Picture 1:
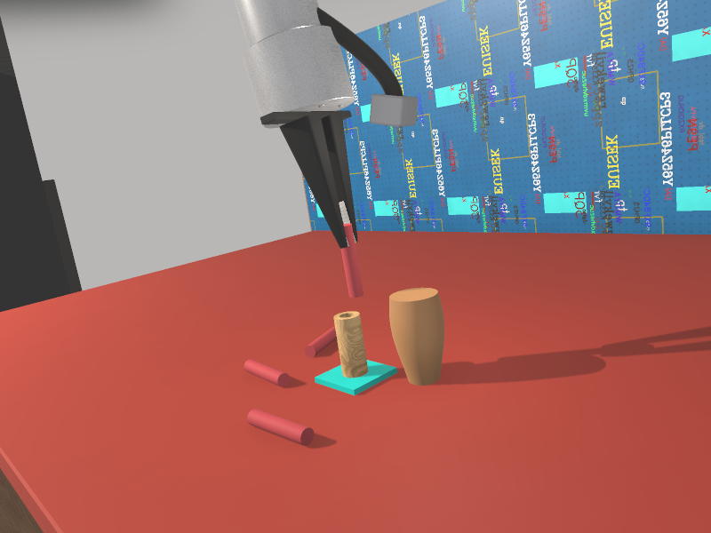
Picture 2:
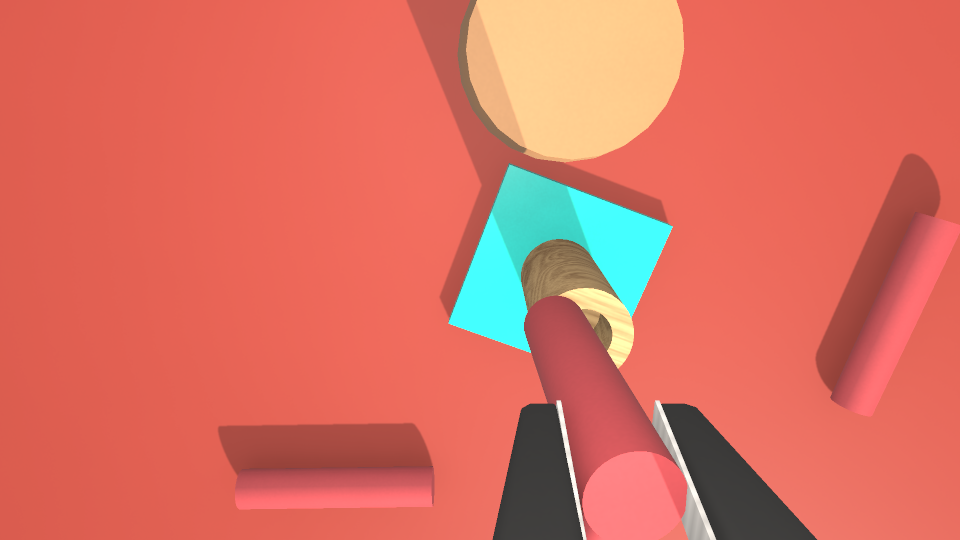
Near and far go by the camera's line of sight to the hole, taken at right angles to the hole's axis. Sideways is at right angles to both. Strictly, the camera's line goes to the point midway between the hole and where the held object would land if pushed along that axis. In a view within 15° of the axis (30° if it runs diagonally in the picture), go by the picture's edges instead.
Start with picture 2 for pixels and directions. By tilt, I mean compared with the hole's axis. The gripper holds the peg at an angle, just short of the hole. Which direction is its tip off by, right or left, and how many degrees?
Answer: Left, 3 degrees
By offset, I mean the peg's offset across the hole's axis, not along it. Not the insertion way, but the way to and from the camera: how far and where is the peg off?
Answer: 11 mm too close to the camera
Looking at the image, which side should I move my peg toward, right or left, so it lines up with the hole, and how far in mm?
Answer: Right, 5 mm
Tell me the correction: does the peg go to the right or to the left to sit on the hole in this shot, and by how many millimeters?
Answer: To the right, 5 millimeters
